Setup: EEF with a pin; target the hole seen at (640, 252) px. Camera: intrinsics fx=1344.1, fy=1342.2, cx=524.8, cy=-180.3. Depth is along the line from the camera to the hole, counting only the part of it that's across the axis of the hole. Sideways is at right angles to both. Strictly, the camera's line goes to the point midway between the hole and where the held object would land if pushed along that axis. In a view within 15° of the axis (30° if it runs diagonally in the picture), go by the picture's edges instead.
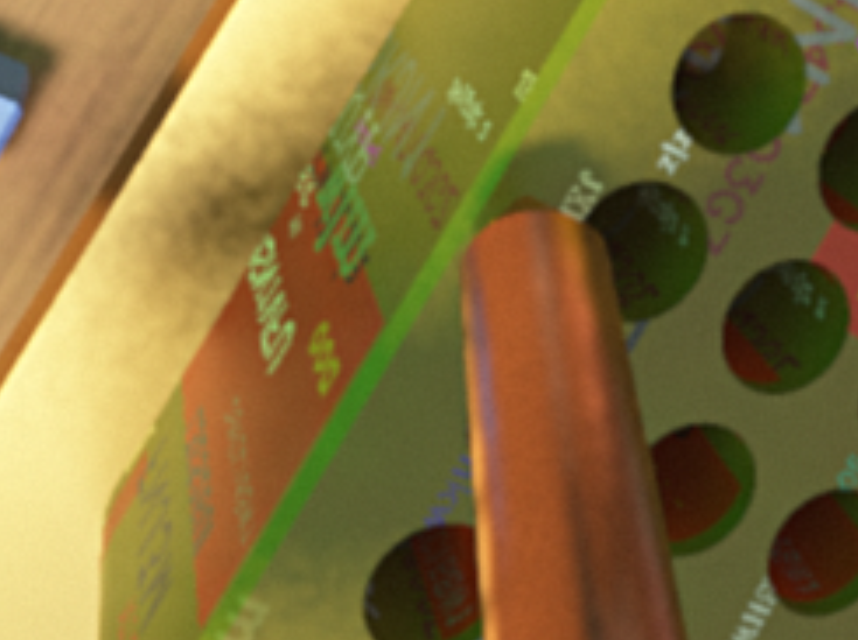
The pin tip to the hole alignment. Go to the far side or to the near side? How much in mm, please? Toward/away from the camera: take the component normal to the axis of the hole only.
12 mm to the far side

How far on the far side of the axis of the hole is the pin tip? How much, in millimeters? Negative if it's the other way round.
-12

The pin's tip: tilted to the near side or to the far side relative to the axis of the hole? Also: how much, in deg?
9 deg to the near side

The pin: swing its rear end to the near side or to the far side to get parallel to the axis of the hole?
near side
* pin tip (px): (525, 207)
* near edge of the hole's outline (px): (600, 198)
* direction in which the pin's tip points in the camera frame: [-0.09, -0.43, 0.90]
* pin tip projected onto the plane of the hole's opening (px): (518, 196)
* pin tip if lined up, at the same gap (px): (649, 263)
